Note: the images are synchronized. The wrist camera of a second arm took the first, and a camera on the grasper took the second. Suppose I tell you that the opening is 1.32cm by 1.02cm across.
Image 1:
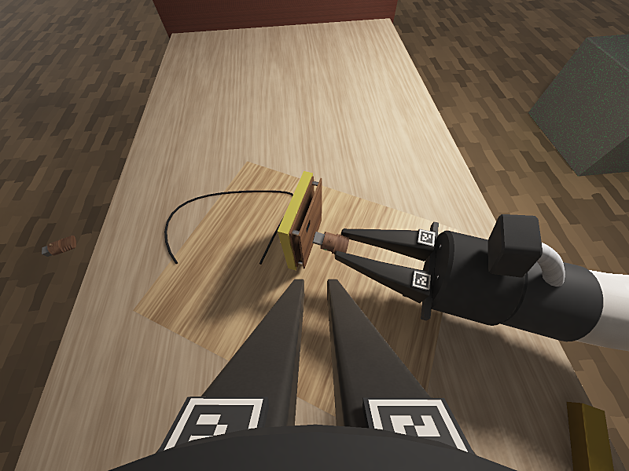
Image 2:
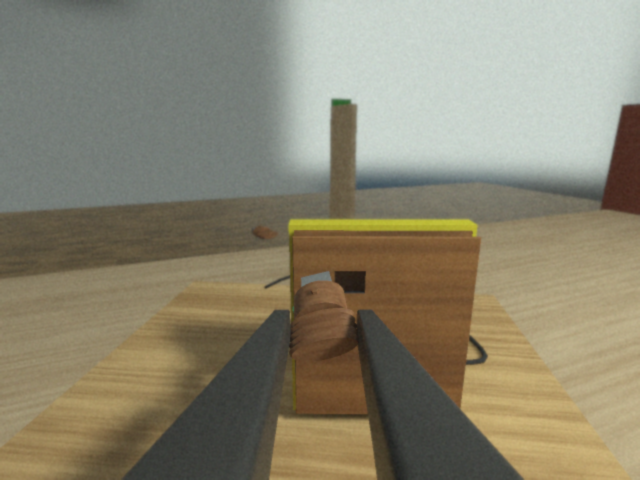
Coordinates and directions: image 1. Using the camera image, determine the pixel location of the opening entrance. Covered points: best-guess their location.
(308, 226)

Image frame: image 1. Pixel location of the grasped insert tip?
(313, 237)

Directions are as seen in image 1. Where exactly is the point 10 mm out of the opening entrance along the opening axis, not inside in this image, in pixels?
(316, 228)

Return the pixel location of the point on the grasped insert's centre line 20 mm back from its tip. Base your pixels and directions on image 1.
(331, 242)

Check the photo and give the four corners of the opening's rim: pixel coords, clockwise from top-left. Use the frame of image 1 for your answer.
(309, 219), (310, 223), (306, 233), (306, 228)

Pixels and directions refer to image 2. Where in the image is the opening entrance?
(350, 282)

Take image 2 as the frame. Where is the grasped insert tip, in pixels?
(317, 282)

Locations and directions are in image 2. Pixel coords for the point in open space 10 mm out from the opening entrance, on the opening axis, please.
(351, 291)

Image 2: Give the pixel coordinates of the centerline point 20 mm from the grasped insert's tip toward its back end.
(320, 314)

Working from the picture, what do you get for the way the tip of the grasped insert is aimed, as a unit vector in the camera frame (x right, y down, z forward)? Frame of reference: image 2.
[-0.07, -0.49, 0.87]

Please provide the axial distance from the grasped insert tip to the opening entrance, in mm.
11.2 mm

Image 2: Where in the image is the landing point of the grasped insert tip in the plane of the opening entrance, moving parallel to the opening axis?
(317, 272)

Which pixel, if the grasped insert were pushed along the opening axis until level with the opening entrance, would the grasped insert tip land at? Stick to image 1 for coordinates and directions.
(304, 234)

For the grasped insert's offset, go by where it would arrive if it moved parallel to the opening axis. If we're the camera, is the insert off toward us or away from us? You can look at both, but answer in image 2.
toward us

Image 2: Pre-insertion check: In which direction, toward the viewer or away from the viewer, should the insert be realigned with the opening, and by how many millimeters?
Away from the viewer, 5.5 mm

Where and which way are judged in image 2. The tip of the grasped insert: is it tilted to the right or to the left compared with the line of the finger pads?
left

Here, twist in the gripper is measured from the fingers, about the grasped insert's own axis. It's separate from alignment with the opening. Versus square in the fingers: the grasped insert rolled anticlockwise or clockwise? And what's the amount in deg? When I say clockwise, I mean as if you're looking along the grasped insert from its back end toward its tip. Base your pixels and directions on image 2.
anticlockwise, 13.3 degrees

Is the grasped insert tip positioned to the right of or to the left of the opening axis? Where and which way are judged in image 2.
left

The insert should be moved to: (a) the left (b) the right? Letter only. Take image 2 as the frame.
b

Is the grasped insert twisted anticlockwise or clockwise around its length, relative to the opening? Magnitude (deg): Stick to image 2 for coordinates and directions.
anticlockwise, 13.8 degrees

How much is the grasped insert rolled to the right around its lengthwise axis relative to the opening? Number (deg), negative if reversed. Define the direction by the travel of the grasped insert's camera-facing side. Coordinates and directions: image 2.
-13.8

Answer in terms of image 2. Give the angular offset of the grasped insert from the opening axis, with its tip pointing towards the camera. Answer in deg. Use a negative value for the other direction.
+13.5

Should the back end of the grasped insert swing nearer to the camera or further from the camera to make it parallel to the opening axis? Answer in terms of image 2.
nearer

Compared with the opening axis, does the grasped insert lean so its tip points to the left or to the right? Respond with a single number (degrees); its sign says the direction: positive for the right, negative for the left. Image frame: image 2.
-3.4

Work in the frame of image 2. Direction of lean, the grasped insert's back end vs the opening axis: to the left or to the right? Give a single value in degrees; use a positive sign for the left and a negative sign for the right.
-3.4

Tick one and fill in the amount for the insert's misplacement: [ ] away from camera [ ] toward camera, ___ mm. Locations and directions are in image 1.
Toward camera, 10.7 mm

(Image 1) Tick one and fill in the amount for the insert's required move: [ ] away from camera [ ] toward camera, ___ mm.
Away from camera, 10.7 mm
